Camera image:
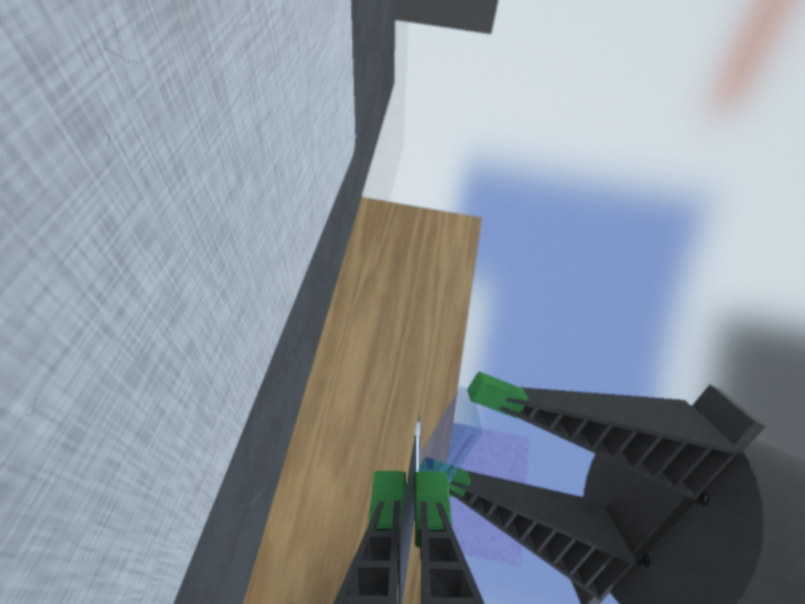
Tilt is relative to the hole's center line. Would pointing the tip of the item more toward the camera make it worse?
No
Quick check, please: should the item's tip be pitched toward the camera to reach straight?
Yes
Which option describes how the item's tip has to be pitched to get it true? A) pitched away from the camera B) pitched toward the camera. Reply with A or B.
B
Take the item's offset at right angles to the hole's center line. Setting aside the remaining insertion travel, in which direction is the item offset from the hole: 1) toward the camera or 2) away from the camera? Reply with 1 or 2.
1
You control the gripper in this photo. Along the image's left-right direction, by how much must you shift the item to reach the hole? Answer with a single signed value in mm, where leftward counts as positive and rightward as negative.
-9.7 mm
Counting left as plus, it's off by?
9.7 mm
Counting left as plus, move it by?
-9.7 mm
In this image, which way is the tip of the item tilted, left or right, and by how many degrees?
Right, 6 degrees
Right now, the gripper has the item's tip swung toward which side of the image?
Right
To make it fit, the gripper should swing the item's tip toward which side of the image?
Left
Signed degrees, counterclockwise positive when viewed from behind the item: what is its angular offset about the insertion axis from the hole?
+26
